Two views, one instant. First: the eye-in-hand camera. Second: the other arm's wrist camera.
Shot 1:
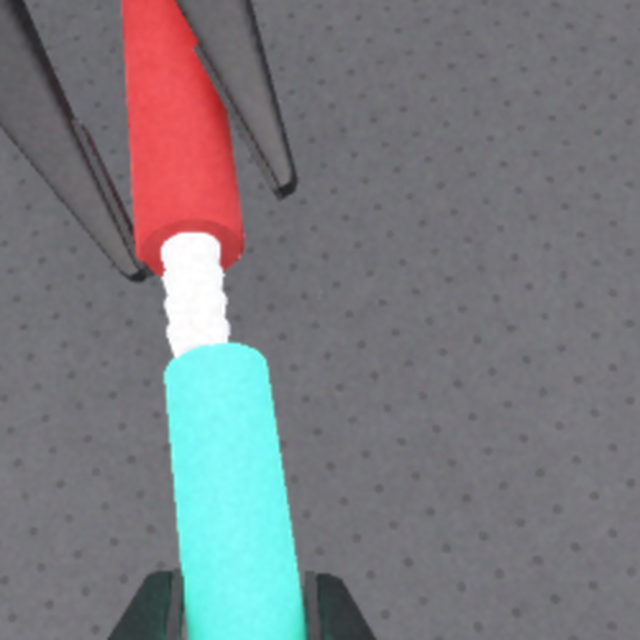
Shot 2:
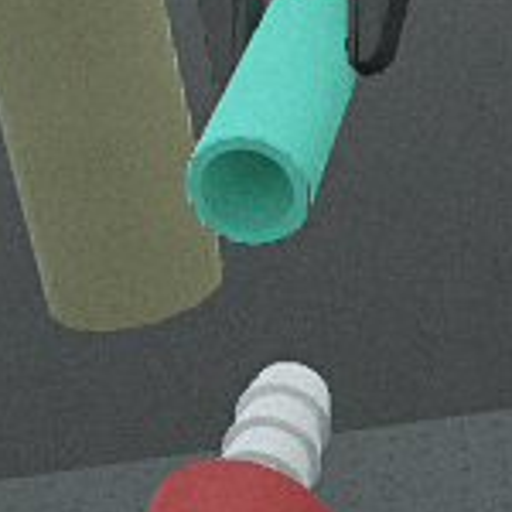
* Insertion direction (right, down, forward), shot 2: [-0.26, 0.44, -0.86]
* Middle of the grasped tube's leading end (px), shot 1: (215,369)
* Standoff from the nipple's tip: 11.1 mm
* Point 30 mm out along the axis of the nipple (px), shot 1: (221,578)
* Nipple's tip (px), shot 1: (200,356)
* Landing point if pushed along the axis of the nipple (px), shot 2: (216,257)

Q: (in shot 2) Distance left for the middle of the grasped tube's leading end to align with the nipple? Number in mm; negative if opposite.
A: -10.3

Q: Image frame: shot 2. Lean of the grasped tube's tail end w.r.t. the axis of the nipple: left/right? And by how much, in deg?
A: 1° left
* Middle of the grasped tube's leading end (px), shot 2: (246,191)
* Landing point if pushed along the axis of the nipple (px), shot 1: (207,291)
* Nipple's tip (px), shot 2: (292,393)
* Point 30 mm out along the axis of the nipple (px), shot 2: (351,215)
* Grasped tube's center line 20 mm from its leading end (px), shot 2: (289,92)

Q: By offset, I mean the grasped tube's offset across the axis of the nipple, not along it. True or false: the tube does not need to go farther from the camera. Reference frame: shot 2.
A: False

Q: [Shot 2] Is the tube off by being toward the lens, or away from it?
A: Toward the lens, 10.6 mm.
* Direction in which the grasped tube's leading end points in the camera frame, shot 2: [-0.25, 0.44, -0.86]
